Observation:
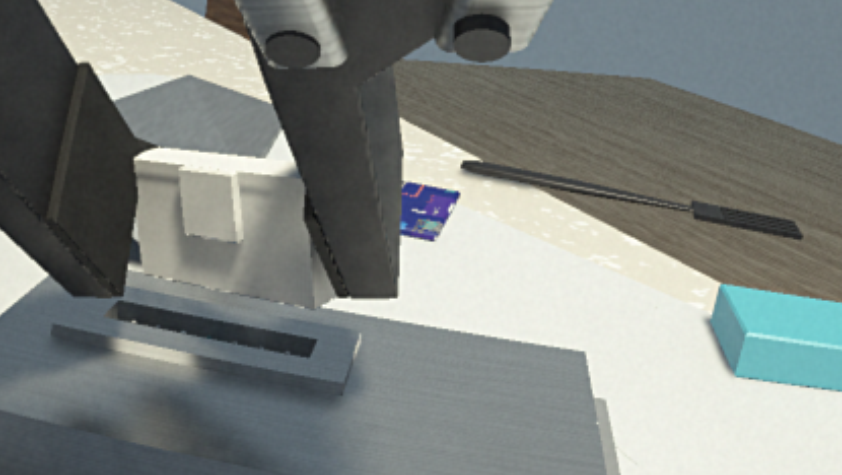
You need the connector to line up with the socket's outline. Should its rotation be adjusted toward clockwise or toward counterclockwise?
It should be adjusted toward counterclockwise.

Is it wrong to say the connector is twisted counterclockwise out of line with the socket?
Yes

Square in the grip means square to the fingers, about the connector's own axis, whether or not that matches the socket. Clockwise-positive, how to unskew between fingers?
-26°

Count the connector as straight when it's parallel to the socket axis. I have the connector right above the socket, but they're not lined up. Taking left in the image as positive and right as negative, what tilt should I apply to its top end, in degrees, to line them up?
-11°

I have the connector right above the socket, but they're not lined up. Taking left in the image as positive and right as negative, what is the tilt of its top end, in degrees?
11°

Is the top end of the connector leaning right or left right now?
Left

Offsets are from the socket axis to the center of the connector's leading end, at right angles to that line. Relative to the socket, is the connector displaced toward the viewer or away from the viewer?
Toward the viewer

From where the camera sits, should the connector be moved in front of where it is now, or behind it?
behind

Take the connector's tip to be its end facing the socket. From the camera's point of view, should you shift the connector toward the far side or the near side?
The far side

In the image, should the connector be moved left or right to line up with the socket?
Left

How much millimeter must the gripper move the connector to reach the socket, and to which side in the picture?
3.6 mm to the left
